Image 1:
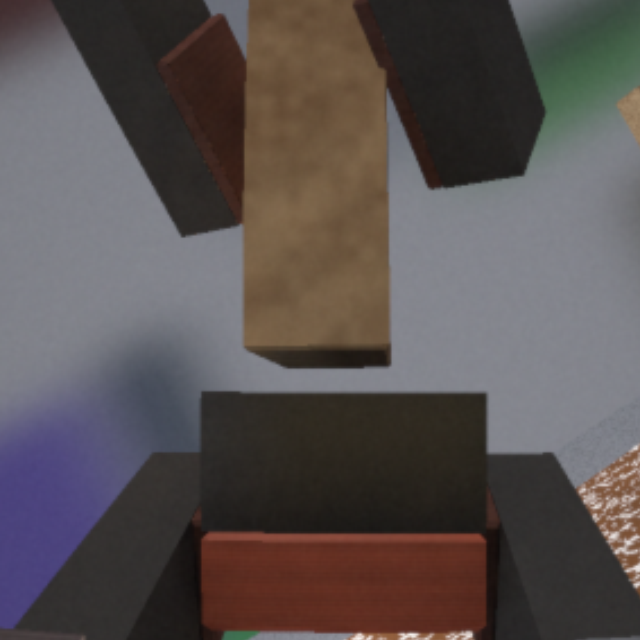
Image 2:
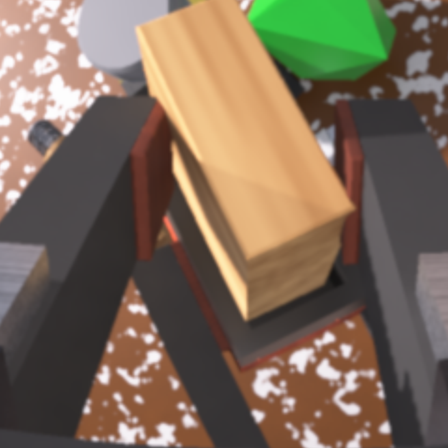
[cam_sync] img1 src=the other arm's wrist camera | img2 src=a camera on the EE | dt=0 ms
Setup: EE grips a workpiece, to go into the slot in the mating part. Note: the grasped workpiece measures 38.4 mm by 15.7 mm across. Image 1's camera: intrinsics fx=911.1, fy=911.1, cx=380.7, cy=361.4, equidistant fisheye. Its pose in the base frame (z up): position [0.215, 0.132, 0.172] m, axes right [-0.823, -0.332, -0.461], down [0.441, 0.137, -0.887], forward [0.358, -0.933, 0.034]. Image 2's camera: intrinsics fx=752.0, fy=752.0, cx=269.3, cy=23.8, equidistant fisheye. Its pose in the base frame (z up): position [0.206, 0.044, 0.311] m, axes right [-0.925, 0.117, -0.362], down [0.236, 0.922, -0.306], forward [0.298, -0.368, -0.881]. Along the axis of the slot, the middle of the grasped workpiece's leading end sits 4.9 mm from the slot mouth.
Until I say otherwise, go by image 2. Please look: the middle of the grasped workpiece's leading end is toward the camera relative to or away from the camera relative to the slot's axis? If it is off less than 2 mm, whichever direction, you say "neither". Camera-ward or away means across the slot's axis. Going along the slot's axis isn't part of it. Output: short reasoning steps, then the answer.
Image 2: leading end at (239, 215), slot at (249, 210)
Image 1: leading end at (328, 360), slot at (351, 399)
Let g be the gap along the axis, d the offset away from image 2's camera, and s the offset to the right in image 2
s ≈ -1.8 mm
In image 2 it looks -0.9 mm out along the axis: 0.33 g + 0.94 d + 0.02 s = -0.9
In image 1 it looks 4.9 mm out along the axis: 1.0 g - 0.02 d + 0.01 s = 4.9
Solving: g = 4.9 mm, d = -2.6 mm
Answer: toward
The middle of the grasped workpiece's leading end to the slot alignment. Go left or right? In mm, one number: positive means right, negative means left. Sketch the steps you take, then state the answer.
Leading end at (239, 215), slot at (249, 210)
Gap along the axis ≈ 4.9 mm
Pushed straight in, it lands at (239, 223)
Its miss has a component of 9.1 px left
Scale that way ≈ 5.08 px/mm
Offset = 9.1 / 5.08 = 1.8 mm
Answer: +1.8
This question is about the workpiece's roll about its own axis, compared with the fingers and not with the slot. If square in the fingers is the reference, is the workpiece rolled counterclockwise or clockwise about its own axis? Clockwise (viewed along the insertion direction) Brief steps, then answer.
Across its leading end, its midline runs from (204, 230) to (274, 199)
Square in the fingers, that would run from (201, 213) to (278, 216)
So it's rolled about 27° counterclockwise
Answer: counterclockwise
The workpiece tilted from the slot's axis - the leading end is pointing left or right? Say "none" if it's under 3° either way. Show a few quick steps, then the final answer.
Leading end at (239, 215)
30 mm back along its center line: (239, 154)
If it were straight, that would be at (240, 151)
The difference has a component of 1.6 px left
At about 6.47 px/mm, that's 1.6 / 6.47 = 0.2 mm
Its tail end leans asin(0.2 / 30) = 0° that way
Answer: none
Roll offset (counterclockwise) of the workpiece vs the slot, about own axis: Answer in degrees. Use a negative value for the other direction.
-1
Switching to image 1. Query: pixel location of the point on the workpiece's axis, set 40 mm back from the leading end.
(327, 64)
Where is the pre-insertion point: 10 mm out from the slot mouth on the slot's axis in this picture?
(351, 321)
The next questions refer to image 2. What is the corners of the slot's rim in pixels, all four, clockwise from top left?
(157, 141), (247, 103), (348, 281), (251, 329)
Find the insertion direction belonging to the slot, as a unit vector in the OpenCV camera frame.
[-0.04, 0.55, 0.83]
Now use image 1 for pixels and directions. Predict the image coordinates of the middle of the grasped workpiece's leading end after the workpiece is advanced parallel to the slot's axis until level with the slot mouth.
(328, 398)
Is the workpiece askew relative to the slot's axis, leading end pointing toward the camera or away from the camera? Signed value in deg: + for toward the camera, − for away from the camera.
0
